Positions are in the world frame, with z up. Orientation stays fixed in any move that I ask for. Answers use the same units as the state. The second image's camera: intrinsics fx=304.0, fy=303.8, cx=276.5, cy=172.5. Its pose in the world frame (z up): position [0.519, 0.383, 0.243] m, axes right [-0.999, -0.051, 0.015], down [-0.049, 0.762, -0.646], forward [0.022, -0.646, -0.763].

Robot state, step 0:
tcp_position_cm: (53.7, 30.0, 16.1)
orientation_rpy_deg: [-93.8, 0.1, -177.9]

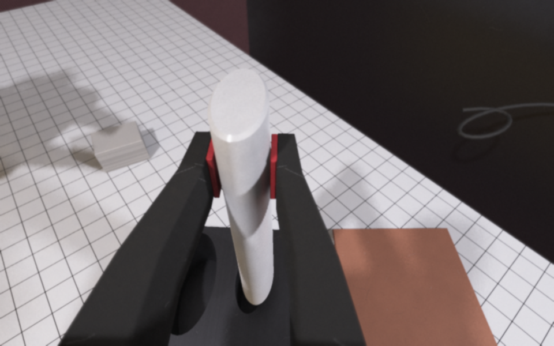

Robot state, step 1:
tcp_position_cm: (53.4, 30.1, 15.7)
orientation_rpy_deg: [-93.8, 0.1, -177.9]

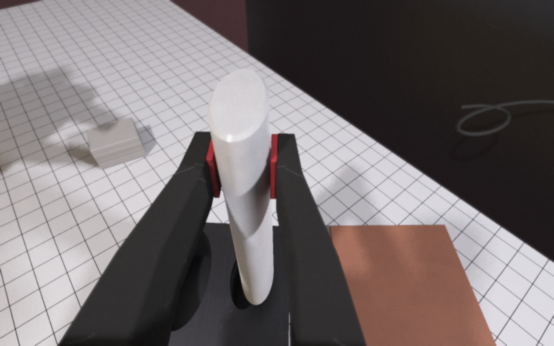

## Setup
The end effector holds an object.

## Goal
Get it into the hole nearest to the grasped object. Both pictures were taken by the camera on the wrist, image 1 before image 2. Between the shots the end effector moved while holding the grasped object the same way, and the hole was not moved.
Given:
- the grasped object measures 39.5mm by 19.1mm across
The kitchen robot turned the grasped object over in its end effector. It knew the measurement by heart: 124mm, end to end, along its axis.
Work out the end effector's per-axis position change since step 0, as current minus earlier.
(-0.3, 0.1, -0.4)
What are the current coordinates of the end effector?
(53.4, 30.1, 15.7)
